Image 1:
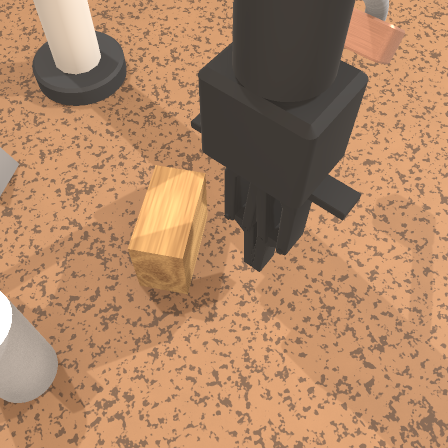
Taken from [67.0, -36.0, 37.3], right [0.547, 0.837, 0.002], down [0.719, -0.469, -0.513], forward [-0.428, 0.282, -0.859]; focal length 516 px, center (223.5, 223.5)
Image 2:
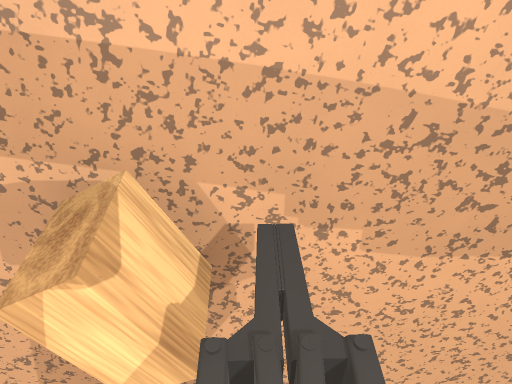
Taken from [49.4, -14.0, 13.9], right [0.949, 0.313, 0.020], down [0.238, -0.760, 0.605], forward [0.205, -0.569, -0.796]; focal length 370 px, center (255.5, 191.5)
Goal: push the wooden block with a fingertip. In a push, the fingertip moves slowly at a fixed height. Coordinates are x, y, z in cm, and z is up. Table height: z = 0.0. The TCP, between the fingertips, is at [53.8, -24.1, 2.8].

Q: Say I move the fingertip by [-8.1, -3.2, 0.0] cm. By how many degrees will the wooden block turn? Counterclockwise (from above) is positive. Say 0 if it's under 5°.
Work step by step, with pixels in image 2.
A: The push goes from [274, 240] to [67, 250].
In image 2, it goes mostly left.
The center of mass is at [127, 284]. Projected to the push's height, it's at [128, 279].
The push's line passes above the center of mass.
Pushing left, above the center of mass, turns it counterclockwise.
Answer: 48
